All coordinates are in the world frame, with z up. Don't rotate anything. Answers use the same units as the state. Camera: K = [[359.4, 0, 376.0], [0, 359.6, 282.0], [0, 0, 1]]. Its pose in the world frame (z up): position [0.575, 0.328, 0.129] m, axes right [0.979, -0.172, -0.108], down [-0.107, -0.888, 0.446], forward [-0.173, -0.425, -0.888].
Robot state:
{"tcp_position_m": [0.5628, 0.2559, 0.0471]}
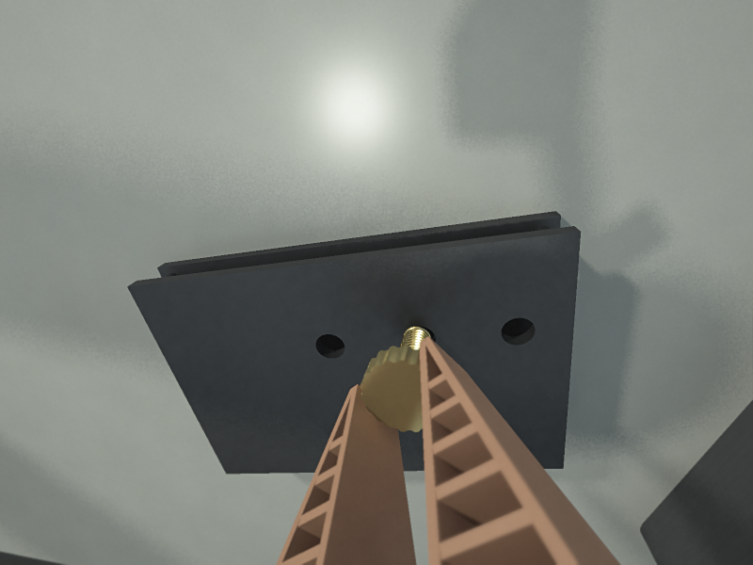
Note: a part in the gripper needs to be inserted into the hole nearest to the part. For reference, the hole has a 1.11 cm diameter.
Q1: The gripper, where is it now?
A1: [0.5628, 0.2559, 0.0471]
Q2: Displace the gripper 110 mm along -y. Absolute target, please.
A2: [0.5628, 0.1459, 0.0471]
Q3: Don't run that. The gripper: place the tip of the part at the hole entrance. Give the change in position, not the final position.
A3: [0.0006, -0.0019, -0.0020]
